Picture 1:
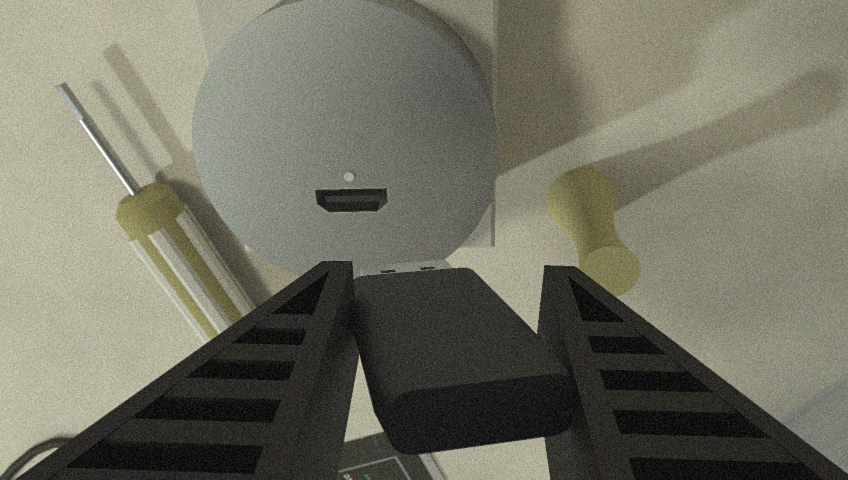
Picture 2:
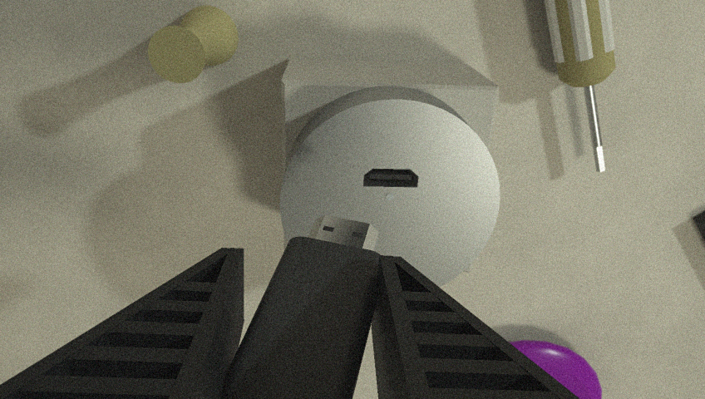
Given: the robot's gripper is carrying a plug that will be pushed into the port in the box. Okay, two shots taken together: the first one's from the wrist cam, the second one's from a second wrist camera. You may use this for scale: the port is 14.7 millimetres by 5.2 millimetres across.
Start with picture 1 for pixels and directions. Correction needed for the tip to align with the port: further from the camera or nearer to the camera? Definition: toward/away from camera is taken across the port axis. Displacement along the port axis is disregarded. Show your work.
Picture 1: tip at [403, 275], port at [351, 200]
Picture 2: tip at [347, 226], port at [391, 177]
Let g be the gap along the axis, d the offset away from picture 1's camera, and s the offset to the right in picture 1
s ≈ 12.1 mm
In picture 1 it looks 9.1 mm out along the axis: 0.46 g + 0.88 d - 0.09 s = 9.1
In picture 2 it looks 7.3 mm out along the axis: 0.38 g - 0.76 d - 0.53 s = 7.3
Solving: g = 29.0 mm, d = -3.6 mm
Answer: Further
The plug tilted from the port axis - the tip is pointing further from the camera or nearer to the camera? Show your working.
Tip at [403, 275]
30 mm back along its center line: [447, 349]
If it were straight, that would be at [386, 410]
The difference has a component of 60.8 px nearer to the camera
At about 6.4 px/mm, that's 60.8 / 6.4 = 9.5 mm
Its back end leans asin(9.5 / 30) = 18° that way, so its tip points further from the camera
Answer: Further
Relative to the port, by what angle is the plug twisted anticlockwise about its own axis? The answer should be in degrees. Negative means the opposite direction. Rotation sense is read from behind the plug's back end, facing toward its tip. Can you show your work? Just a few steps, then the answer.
Across its tip, its midline runs from [360, 279] to [445, 272]
Matched to the port, that would run from [360, 281] to [445, 270]
So it's rolled about 2° clockwise
Answer: -2
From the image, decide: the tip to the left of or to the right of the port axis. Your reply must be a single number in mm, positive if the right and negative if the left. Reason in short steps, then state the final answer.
Tip at [403, 275], port at [351, 200]
Gap along the axis ≈ 28.7 mm
Pushed straight in, it lands at [413, 198]
Its miss has a component of 59.9 px to the right
Scale that way ≈ 4.94 px/mm
Offset = 59.9 / 4.94 = 12.1 mm
Answer: 12.1
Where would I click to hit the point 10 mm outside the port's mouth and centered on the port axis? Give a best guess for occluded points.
[344, 223]
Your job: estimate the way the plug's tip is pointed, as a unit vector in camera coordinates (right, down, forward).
[-0.20, -0.23, 0.95]
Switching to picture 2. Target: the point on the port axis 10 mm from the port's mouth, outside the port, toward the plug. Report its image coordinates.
[395, 192]
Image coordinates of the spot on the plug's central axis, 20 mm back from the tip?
[322, 295]
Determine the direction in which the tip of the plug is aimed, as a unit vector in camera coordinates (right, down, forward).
[0.22, -0.61, 0.76]
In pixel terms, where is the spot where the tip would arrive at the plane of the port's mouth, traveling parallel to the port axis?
[343, 177]
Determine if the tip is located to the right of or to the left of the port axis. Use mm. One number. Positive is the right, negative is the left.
-12.3
